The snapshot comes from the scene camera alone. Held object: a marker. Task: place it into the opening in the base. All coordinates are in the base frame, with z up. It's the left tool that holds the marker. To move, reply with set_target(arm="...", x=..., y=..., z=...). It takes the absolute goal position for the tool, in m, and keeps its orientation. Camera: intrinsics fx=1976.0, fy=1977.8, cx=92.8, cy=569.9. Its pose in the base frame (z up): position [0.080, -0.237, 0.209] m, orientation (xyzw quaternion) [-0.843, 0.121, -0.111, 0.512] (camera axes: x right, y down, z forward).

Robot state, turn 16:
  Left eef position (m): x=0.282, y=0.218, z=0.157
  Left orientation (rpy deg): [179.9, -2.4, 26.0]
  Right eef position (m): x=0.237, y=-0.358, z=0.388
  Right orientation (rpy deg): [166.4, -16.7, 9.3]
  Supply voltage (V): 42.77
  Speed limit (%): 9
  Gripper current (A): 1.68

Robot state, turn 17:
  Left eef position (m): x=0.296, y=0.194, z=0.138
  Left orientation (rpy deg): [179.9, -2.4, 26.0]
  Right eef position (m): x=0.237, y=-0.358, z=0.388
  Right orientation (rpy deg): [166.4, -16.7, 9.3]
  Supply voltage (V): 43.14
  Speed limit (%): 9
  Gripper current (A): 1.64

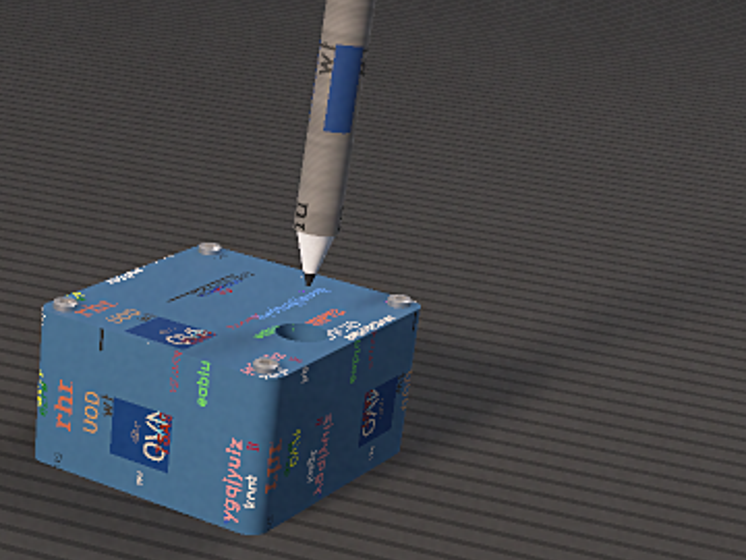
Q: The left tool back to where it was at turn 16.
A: set_target(arm="left", x=0.282, y=0.218, z=0.157)
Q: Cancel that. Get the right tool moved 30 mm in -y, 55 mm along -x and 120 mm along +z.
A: set_target(arm="right", x=0.182, y=-0.388, z=0.508)
